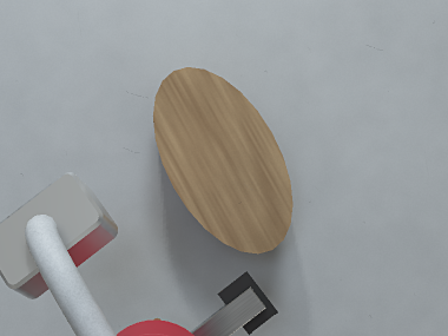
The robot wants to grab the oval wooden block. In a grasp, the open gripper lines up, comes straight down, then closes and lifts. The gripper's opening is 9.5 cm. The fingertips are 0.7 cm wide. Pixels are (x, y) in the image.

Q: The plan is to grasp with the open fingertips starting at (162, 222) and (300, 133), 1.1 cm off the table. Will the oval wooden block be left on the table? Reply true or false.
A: false
